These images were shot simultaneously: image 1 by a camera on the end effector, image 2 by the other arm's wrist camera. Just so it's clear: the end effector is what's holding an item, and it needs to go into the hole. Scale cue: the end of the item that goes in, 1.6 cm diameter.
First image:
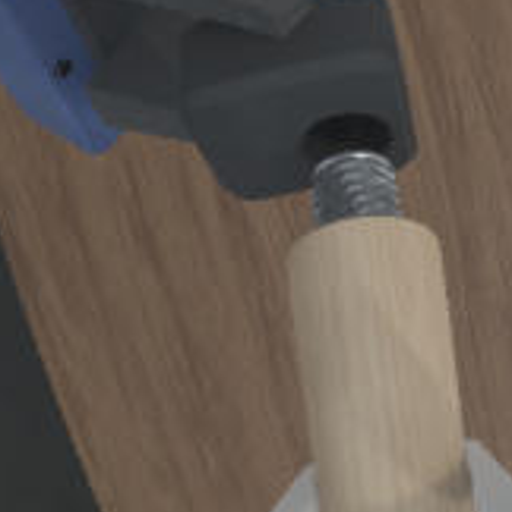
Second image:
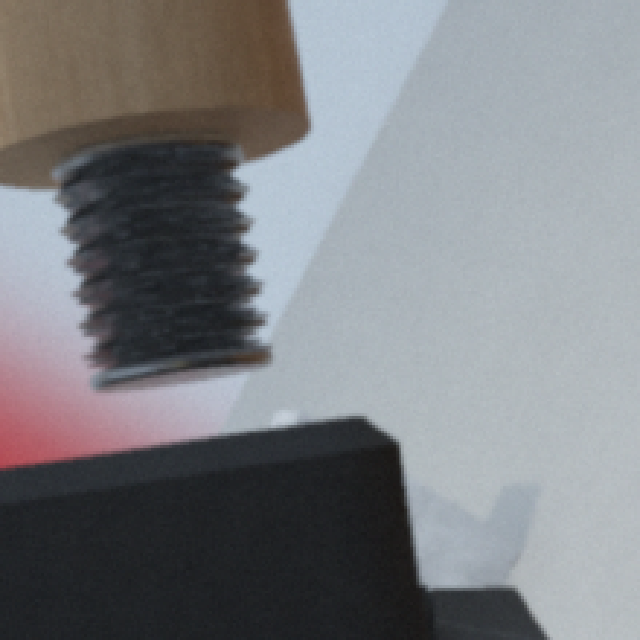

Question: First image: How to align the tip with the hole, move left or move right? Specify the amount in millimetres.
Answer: left, 0.2 mm
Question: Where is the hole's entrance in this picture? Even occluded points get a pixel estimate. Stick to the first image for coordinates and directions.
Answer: [346, 143]
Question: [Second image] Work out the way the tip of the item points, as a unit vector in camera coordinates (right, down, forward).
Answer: [0.15, 0.98, 0.15]
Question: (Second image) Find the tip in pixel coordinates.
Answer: [183, 378]
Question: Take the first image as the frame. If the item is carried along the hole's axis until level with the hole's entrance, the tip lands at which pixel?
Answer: [348, 150]
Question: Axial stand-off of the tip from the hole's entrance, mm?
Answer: 5.7 mm
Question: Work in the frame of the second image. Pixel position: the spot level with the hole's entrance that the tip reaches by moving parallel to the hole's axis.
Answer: [194, 447]
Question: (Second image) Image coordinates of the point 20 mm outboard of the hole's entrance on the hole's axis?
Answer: [126, 203]
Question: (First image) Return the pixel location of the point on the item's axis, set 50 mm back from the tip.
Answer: [386, 428]
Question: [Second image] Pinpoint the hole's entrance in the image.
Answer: [167, 451]
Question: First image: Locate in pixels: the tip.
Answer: [351, 174]
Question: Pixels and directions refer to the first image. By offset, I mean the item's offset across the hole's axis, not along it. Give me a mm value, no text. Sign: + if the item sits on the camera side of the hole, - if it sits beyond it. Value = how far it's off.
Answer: -2.2
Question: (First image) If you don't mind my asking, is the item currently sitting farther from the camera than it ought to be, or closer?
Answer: farther
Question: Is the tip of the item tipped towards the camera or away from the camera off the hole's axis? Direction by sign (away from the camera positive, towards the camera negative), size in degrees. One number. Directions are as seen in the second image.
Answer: 0
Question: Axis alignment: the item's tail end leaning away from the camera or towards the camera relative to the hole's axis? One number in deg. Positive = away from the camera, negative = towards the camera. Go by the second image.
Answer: 0
